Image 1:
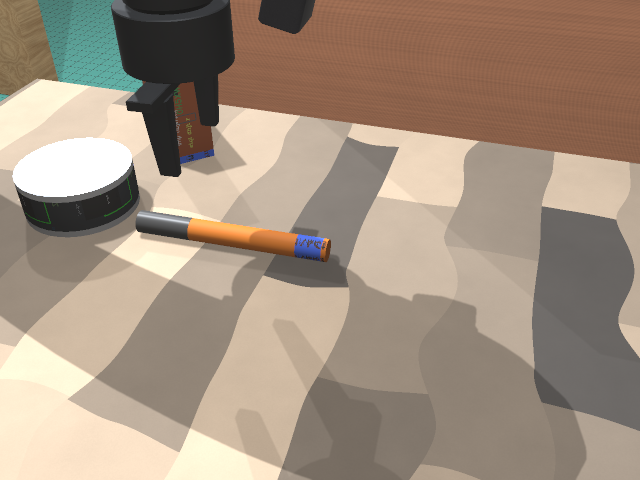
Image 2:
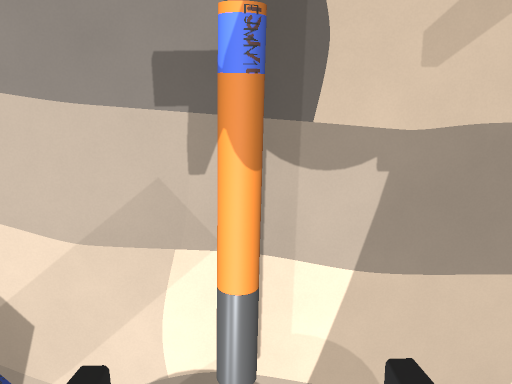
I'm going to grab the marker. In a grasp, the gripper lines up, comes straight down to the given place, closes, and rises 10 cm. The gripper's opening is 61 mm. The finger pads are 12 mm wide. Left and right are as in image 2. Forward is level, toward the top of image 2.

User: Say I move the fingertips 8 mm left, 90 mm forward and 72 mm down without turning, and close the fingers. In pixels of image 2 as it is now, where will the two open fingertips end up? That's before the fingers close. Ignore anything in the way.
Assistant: (130, 4) and (314, 2)

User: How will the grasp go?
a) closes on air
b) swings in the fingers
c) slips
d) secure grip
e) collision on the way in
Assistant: d

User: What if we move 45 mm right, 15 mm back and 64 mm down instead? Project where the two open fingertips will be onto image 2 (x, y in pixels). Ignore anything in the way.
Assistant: (287, 304) and (450, 301)

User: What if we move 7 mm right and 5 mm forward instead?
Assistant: (140, 365) and (416, 359)
